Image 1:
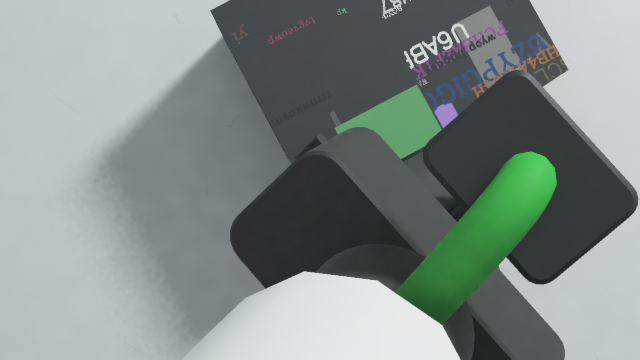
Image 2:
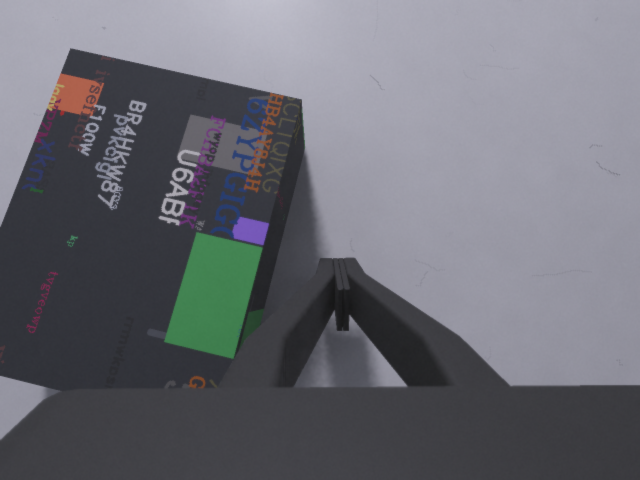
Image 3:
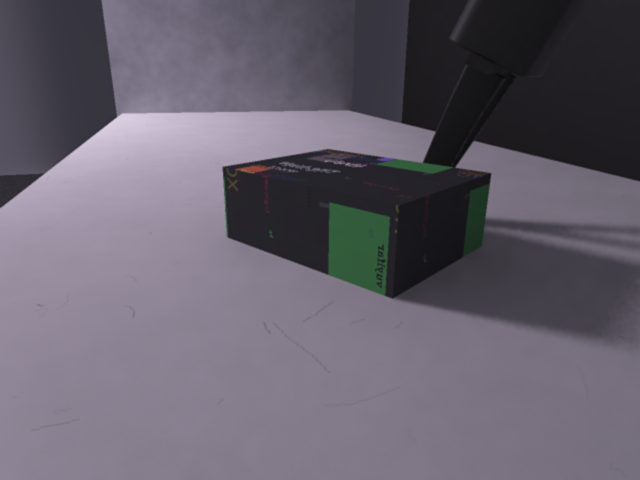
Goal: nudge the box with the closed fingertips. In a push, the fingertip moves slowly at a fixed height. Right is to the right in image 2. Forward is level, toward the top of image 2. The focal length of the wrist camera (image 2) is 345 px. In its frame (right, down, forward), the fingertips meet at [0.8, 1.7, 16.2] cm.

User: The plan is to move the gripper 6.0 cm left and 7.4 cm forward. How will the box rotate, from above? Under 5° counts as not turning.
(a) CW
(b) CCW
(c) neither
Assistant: b

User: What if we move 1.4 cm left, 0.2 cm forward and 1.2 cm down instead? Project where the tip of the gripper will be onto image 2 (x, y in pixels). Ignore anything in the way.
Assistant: [308, 274]
